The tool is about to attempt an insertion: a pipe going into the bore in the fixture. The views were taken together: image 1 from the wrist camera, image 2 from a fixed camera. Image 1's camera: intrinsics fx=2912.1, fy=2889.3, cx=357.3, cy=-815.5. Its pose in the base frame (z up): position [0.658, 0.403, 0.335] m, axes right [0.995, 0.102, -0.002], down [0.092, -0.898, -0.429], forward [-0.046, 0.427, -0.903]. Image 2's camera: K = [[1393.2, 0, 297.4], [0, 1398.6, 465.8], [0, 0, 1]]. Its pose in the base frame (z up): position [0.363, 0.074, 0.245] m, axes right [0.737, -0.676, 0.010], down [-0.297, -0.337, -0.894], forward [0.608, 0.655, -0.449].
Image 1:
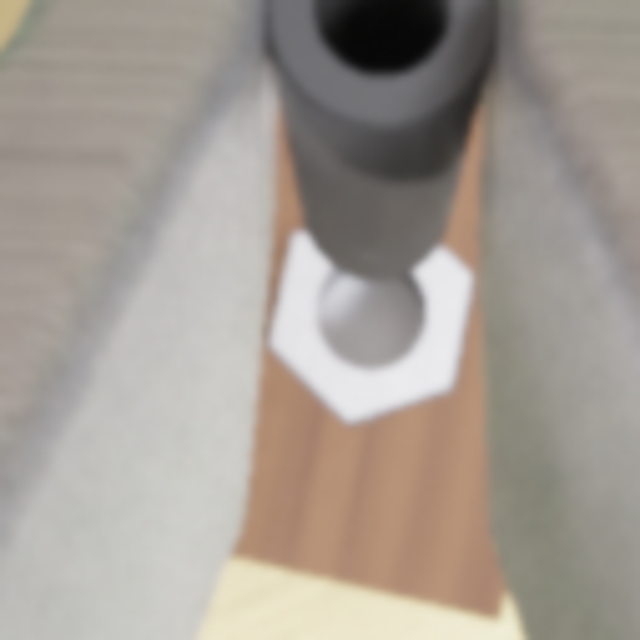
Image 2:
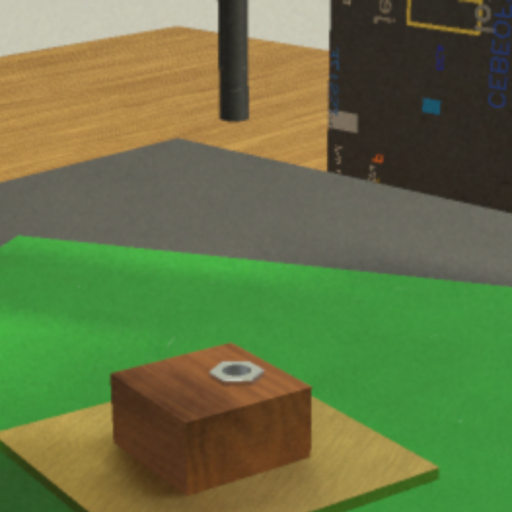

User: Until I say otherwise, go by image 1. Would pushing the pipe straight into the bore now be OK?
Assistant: Yes. It's lined up and straight, so push it straight in.
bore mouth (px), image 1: (371, 310)
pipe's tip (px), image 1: (375, 201)
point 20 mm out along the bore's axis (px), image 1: (371, 292)
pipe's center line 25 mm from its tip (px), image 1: (377, 151)
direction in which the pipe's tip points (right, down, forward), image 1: [0.00, 0.43, 0.90]
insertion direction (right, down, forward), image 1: [0.00, 0.43, 0.90]
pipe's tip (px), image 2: (234, 118)
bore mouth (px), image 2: (236, 370)
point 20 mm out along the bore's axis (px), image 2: (236, 316)
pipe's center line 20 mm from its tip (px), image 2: (233, 55)
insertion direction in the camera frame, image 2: [-0.01, 0.89, 0.45]
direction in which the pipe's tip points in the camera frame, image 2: [-0.01, 0.89, 0.45]
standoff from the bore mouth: 88 mm
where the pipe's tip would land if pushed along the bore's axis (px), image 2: (236, 370)
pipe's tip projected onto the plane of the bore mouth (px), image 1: (372, 309)
